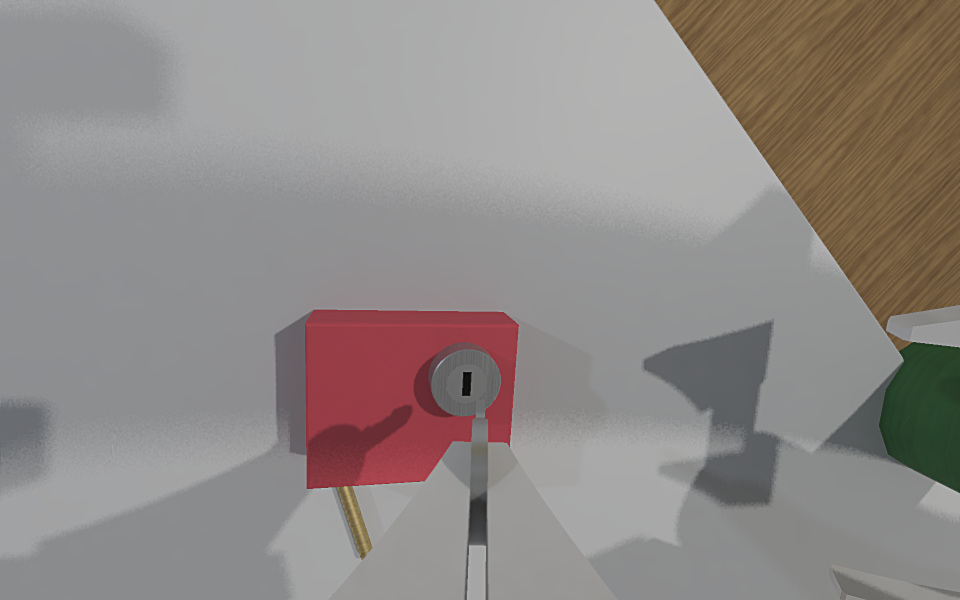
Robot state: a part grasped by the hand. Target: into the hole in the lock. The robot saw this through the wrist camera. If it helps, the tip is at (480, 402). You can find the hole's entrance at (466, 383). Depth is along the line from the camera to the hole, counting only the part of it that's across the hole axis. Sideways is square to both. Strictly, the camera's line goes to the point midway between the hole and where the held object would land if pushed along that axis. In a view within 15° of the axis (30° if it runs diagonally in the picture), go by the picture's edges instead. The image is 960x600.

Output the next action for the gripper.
Swing the part's back end 15 degrees to the right, pivoting on its tip. Turn it 3 degrees clockwise, as seen from its back end. Shift the part 1.2 mm to the left and 2.0 mm further from the camera. Then push it straight in.
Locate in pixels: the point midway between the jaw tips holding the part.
(479, 464)
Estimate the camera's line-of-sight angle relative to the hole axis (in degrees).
24
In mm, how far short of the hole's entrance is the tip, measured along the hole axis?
21.7 mm
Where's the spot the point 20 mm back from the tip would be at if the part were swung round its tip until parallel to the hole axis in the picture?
(496, 434)
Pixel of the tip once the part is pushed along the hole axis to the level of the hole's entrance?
(467, 377)
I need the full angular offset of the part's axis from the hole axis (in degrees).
15
